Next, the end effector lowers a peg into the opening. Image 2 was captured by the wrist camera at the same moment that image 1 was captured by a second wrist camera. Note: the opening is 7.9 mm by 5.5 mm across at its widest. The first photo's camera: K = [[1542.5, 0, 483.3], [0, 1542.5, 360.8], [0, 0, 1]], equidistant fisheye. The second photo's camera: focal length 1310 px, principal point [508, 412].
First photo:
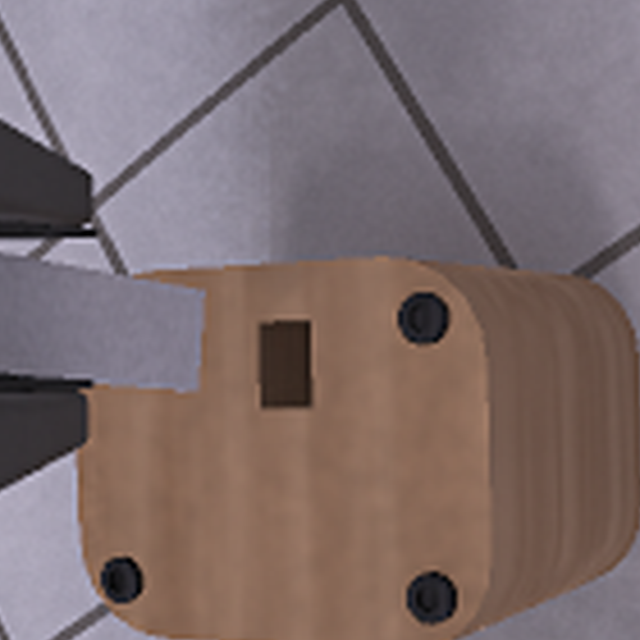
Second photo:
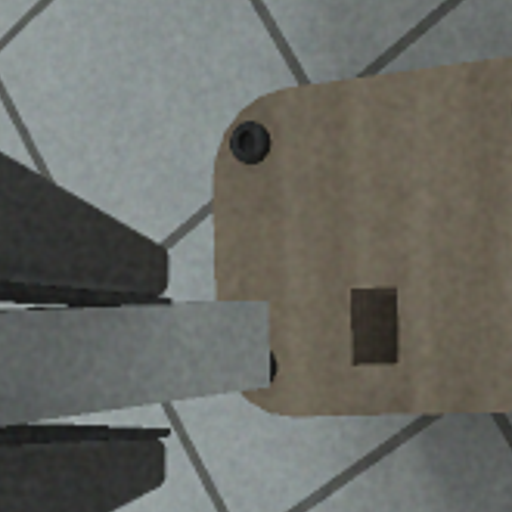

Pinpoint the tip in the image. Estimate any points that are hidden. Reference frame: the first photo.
[173, 339]
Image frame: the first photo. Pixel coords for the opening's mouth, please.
[285, 365]
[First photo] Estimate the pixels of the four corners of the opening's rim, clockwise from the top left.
[257, 321], [310, 319], [312, 409], [260, 409]
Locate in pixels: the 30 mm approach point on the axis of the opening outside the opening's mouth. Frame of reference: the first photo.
[74, 373]
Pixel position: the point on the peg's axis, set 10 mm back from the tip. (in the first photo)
[94, 329]
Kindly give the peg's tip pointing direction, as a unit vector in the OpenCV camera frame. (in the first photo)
[0.40, 0.07, 0.91]
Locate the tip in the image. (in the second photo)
[244, 343]
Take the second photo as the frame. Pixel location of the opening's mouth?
[374, 326]
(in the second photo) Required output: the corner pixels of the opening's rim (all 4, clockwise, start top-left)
[350, 289], [397, 286], [399, 363], [352, 365]
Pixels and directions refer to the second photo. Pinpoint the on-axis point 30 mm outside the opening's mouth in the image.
[195, 310]
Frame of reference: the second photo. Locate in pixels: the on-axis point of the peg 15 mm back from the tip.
[134, 353]
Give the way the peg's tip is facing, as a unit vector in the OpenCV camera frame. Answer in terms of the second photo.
[0.40, -0.10, 0.91]
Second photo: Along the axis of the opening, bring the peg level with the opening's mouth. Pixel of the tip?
[357, 349]
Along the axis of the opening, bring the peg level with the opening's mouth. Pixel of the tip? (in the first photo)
[304, 338]
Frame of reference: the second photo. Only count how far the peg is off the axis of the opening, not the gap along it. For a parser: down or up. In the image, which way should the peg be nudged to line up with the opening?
up
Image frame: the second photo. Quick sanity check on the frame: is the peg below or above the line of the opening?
Below
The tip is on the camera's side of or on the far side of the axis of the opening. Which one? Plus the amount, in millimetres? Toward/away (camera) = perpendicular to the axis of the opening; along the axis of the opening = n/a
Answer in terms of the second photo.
1.9 mm to the far side
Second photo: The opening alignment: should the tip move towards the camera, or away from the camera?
Towards
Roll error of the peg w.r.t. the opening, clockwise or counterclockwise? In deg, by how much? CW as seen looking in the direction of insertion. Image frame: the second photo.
3° clockwise
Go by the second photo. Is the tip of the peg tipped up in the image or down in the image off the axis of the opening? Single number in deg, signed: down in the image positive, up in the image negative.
-5
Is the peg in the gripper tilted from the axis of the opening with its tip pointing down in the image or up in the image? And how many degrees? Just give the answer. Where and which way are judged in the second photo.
5° up
